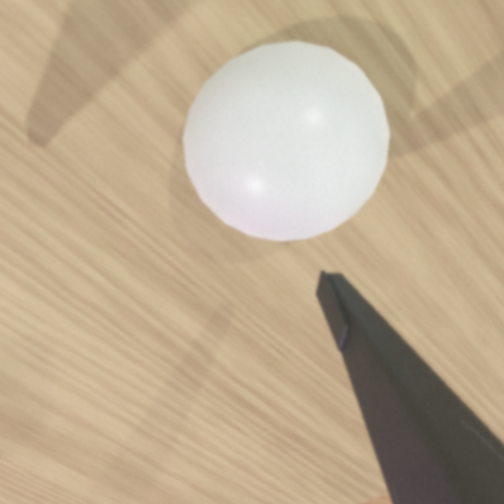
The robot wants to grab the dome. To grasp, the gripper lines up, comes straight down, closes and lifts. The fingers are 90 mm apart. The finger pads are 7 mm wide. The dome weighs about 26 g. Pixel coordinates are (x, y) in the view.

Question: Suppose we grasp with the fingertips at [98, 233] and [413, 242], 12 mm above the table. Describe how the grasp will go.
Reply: A finger catches its edge, and pushes it aside.
